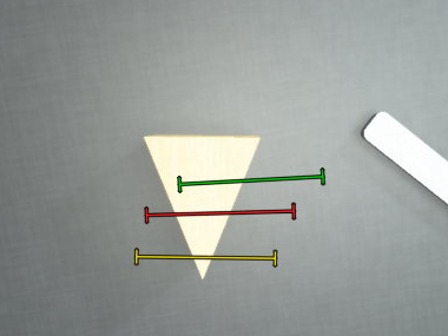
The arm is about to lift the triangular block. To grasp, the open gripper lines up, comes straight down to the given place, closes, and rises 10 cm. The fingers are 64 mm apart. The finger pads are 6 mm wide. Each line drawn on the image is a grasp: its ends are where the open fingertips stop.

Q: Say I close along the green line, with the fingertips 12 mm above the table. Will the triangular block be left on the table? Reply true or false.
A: true
